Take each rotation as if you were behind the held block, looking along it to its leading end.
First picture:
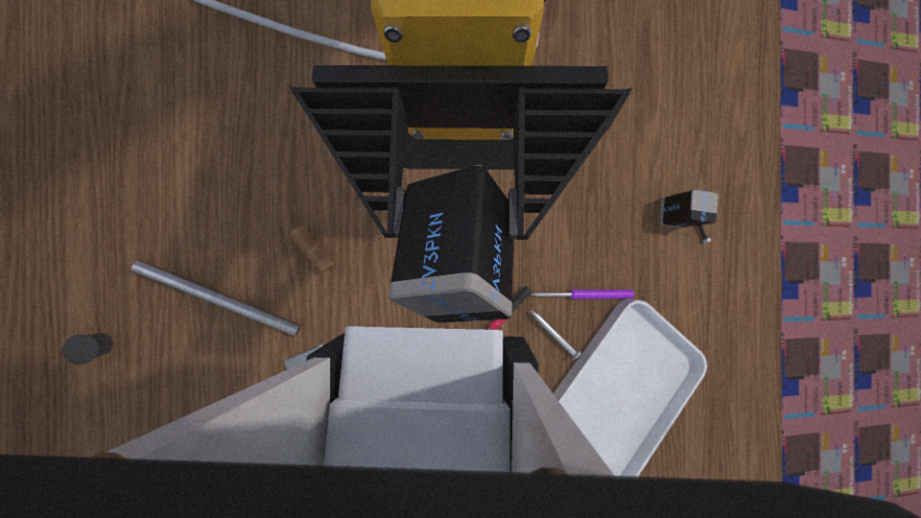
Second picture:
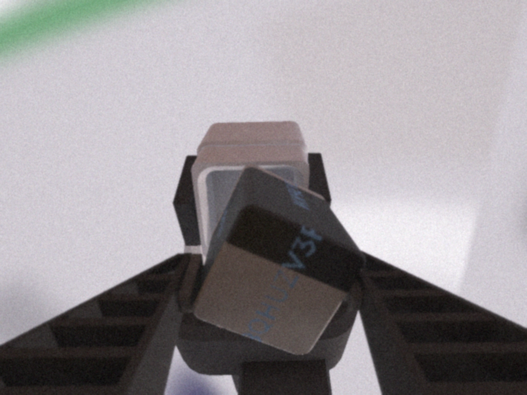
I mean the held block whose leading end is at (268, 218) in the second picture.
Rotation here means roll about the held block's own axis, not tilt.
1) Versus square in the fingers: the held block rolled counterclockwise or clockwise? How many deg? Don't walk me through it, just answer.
27° clockwise
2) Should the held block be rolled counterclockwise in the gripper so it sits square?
Yes
